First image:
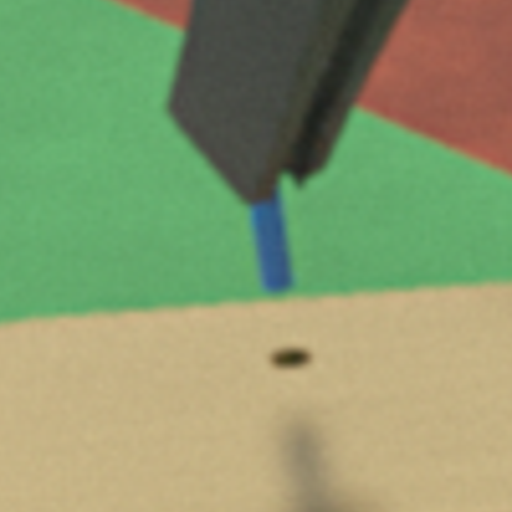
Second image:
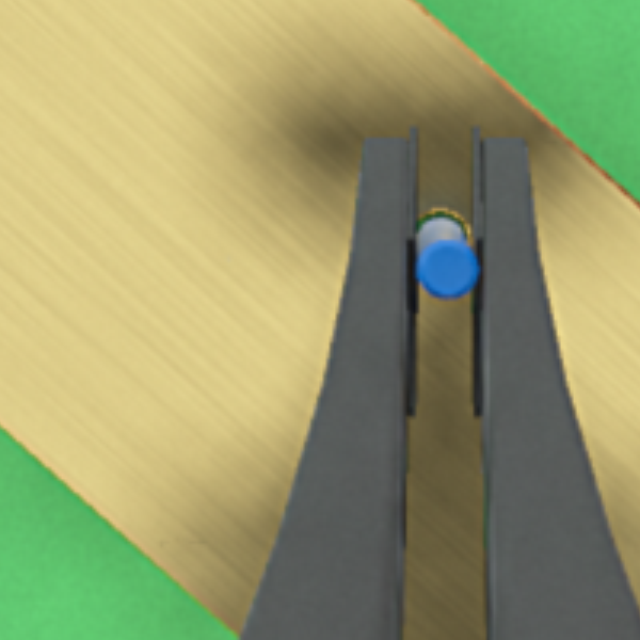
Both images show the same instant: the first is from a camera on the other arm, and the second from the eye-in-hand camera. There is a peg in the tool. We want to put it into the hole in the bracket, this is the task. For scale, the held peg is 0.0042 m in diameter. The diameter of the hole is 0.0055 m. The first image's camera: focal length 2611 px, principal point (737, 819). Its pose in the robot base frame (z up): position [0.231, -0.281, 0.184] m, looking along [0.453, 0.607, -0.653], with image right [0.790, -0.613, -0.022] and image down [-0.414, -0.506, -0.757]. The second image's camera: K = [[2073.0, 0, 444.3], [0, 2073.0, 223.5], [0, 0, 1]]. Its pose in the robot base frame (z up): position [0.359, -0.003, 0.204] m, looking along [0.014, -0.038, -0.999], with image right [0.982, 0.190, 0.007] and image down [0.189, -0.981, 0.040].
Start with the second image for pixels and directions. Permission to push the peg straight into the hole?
Yes. It's lined up and straight, so slide it straight in.
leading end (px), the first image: (278, 286)
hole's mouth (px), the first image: (290, 357)
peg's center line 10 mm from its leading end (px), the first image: (267, 214)
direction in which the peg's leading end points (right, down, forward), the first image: [0.02, 0.76, 0.65]
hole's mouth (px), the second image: (440, 240)
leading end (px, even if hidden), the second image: (440, 241)
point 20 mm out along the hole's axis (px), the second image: (441, 252)
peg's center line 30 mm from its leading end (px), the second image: (445, 261)
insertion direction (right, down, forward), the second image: [-0.01, -0.04, 1.00]
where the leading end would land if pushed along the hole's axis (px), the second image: (440, 236)
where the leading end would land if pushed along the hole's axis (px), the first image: (288, 356)

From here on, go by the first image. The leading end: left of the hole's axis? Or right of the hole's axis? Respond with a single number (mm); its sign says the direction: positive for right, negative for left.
-0.2
